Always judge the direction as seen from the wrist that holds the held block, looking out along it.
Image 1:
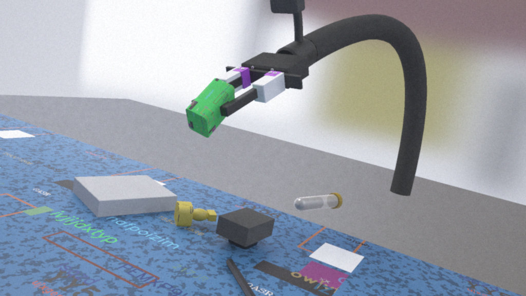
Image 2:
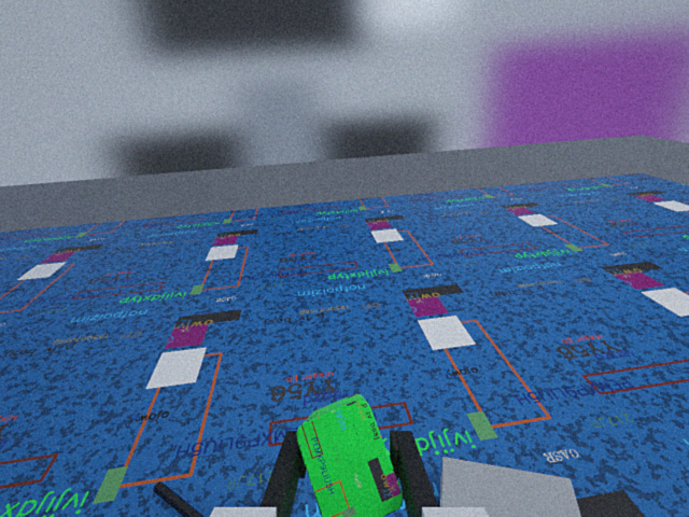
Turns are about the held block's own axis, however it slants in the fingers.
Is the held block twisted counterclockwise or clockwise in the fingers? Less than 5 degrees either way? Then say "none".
Counterclockwise

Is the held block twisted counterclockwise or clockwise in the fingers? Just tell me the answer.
Counterclockwise
